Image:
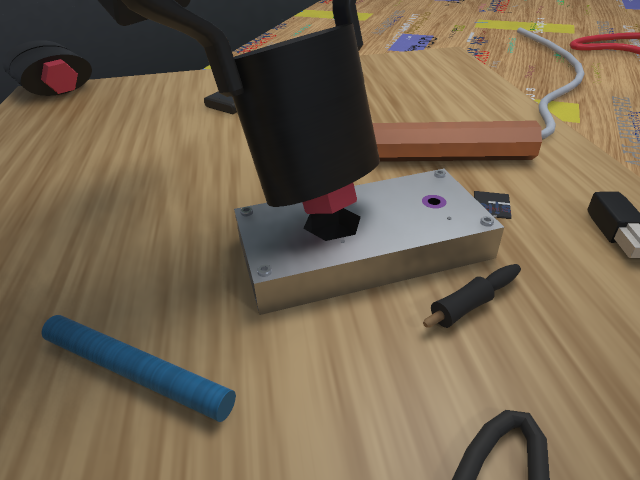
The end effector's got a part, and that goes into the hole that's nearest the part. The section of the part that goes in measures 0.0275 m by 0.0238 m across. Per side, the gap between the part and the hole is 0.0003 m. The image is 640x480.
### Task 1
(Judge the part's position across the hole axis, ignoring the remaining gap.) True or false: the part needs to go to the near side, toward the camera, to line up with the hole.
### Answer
True

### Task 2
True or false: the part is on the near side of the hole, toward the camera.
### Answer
False

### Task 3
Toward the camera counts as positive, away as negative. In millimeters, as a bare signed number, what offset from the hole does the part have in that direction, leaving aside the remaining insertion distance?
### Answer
-3

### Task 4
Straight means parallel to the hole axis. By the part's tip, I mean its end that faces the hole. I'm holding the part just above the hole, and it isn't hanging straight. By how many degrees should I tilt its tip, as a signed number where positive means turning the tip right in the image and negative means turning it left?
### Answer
-12°

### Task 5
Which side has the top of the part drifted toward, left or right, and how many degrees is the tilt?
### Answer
Left, 12°

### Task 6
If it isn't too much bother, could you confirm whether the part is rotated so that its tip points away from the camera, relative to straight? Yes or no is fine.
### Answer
No

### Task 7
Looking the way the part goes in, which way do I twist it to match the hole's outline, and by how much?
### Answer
Clockwise, 17°

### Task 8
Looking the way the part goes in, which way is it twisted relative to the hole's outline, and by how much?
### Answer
Counterclockwise, 17°

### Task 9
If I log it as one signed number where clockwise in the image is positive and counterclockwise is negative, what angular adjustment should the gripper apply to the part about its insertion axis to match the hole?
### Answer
17°
